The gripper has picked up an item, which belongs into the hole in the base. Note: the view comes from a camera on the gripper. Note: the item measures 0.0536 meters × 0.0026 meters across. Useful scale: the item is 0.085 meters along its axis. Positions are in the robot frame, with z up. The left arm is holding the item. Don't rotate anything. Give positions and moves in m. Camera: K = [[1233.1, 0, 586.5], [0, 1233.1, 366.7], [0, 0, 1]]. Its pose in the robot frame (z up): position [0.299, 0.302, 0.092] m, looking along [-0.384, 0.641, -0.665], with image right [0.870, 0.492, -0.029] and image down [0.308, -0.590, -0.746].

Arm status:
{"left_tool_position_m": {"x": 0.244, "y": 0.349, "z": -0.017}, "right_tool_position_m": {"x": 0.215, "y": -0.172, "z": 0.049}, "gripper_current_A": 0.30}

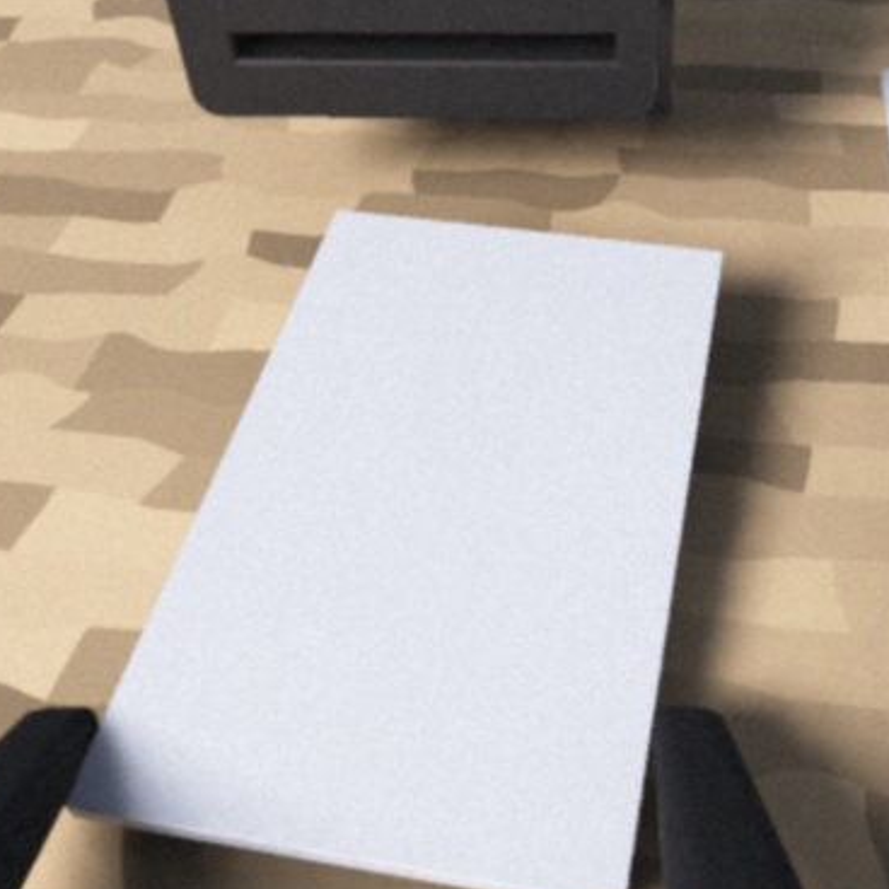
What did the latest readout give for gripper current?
0.30 A
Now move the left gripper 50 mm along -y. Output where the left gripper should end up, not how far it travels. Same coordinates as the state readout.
{"x": 0.244, "y": 0.299, "z": -0.017}
